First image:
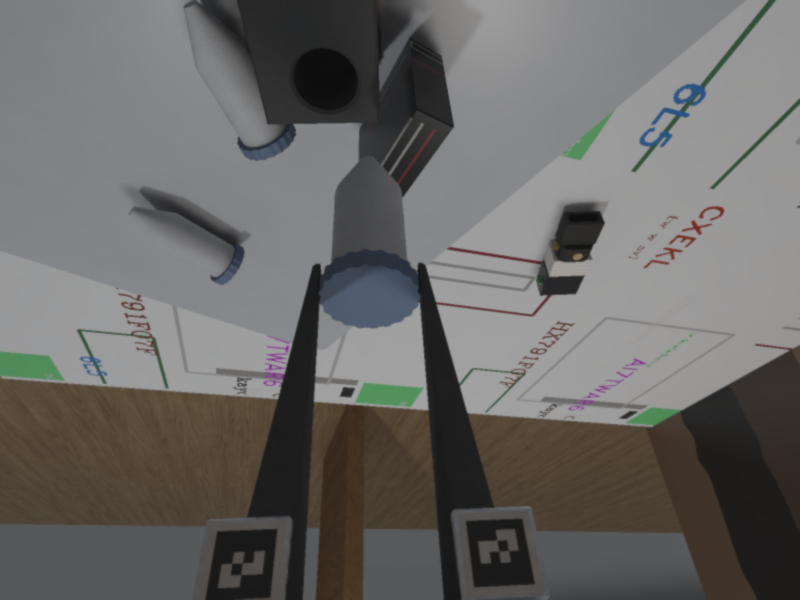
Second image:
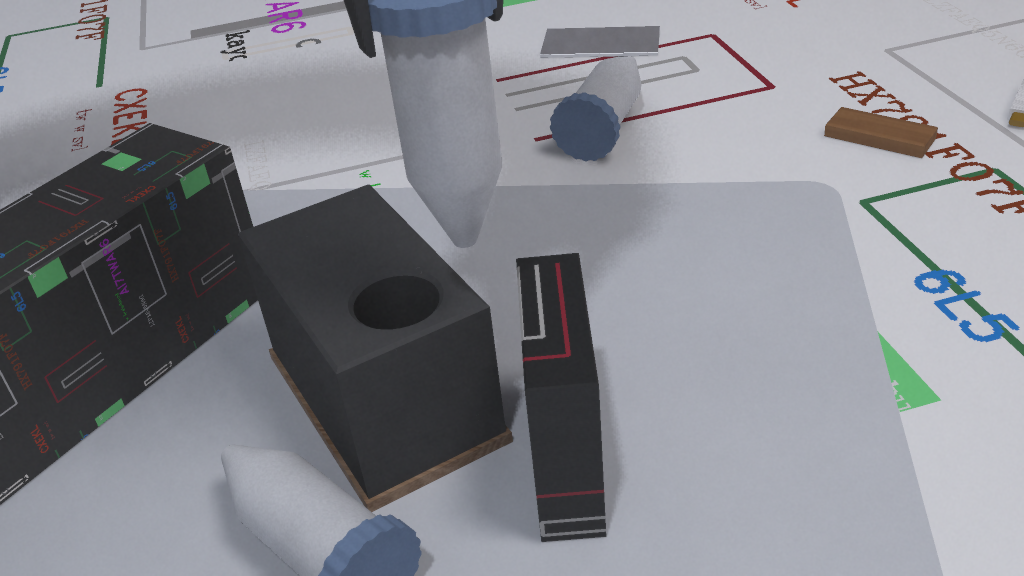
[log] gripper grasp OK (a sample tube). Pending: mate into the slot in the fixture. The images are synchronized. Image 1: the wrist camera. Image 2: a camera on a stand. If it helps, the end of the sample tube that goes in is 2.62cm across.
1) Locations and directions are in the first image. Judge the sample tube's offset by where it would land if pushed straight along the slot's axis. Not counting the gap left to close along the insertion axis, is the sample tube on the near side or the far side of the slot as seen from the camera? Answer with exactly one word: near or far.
far

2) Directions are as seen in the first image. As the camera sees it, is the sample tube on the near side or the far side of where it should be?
the far side

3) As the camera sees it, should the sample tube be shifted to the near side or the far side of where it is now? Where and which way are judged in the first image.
the near side

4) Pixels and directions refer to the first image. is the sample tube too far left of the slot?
no

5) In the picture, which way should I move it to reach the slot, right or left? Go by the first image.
left

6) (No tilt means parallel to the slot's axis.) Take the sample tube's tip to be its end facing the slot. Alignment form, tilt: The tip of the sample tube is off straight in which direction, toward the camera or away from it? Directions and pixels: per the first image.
The tip is off straight by 2° away from the camera.
